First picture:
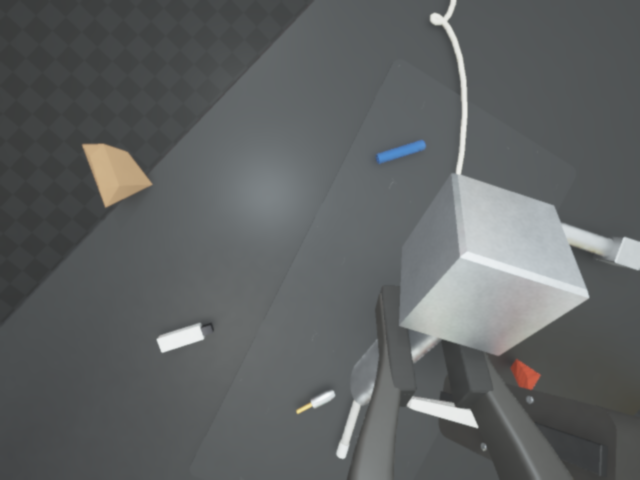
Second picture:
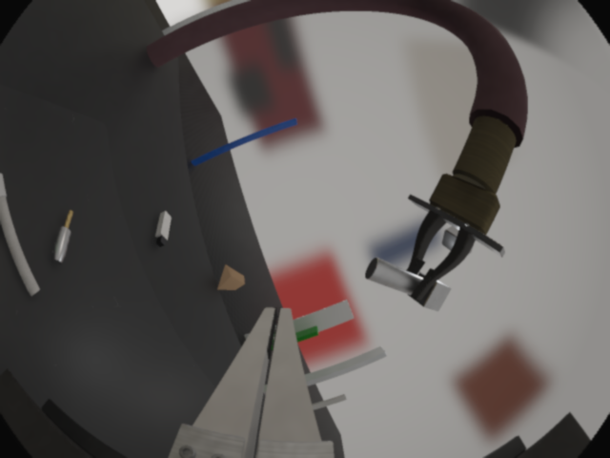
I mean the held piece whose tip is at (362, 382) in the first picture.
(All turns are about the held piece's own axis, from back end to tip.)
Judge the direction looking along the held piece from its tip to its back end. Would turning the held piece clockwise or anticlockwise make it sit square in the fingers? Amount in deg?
9° clockwise
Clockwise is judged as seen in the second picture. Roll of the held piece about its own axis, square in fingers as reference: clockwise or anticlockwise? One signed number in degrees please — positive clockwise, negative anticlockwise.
-9
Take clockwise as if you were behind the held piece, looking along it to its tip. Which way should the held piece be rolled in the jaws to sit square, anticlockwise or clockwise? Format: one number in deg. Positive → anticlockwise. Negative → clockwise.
9
